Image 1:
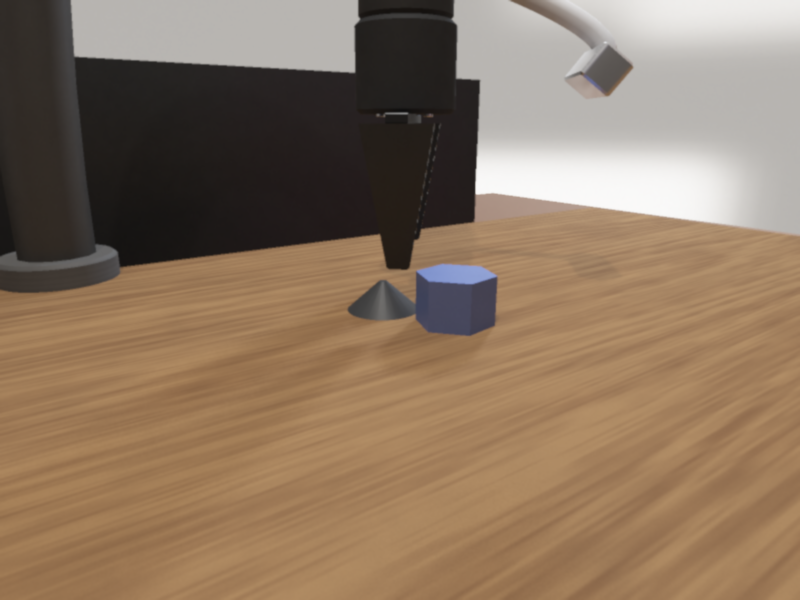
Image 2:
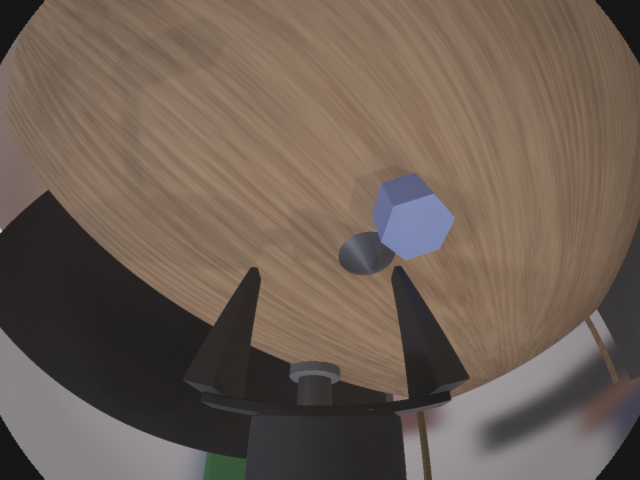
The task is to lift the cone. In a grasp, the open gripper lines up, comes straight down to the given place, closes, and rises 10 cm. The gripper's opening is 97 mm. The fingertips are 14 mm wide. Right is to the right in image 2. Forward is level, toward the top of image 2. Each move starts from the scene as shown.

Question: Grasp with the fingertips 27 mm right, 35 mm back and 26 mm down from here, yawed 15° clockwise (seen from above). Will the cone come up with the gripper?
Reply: No

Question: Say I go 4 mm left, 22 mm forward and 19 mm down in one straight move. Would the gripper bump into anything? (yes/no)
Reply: yes

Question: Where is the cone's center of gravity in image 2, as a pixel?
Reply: (368, 259)
